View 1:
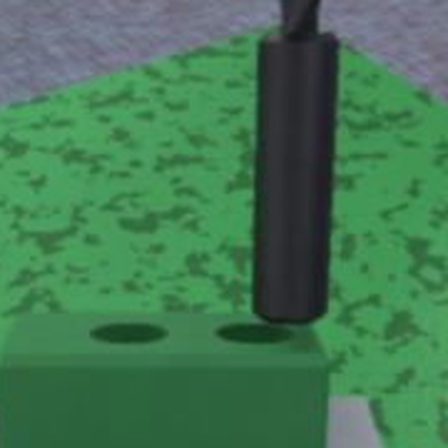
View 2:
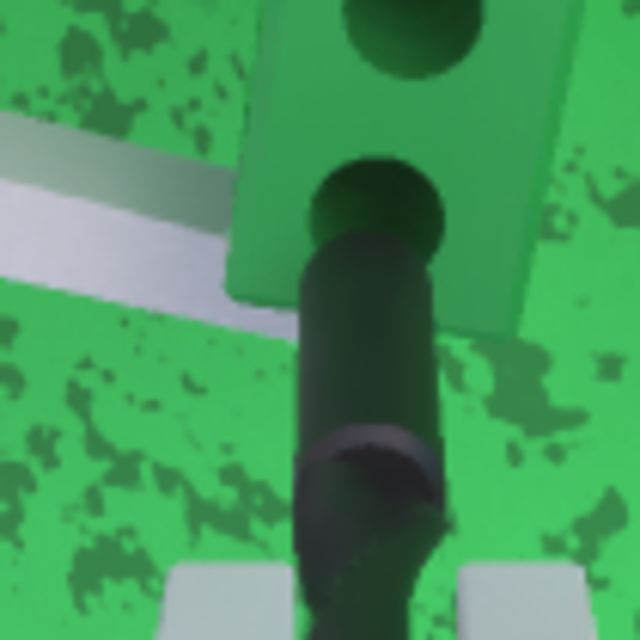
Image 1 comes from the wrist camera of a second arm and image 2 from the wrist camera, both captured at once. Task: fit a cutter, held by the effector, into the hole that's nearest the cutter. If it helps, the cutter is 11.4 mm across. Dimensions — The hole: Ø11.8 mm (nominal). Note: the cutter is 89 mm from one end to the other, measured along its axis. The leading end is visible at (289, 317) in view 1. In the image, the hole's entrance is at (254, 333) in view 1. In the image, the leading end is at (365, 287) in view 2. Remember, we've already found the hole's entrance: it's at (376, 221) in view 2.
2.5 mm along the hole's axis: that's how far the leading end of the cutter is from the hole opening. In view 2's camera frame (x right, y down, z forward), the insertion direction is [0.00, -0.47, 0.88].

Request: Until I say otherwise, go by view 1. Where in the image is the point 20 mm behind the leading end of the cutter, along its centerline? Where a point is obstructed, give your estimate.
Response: (293, 181)

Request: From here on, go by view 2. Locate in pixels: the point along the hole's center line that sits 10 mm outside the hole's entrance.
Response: (376, 266)

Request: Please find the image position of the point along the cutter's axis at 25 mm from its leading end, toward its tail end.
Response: (368, 411)

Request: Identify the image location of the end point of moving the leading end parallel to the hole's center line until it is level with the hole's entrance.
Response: (365, 276)

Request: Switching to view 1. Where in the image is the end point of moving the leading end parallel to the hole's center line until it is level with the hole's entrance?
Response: (288, 333)

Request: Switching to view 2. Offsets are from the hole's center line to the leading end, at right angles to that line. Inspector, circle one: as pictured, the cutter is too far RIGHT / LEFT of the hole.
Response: Left

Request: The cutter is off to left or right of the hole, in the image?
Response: Left

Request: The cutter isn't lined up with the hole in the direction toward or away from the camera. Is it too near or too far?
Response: Too far

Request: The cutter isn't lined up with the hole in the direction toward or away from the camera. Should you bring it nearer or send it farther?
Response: Nearer

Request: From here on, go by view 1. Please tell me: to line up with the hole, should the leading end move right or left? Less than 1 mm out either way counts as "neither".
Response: Left

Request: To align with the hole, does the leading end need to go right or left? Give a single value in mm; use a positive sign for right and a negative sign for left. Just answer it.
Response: -5.0
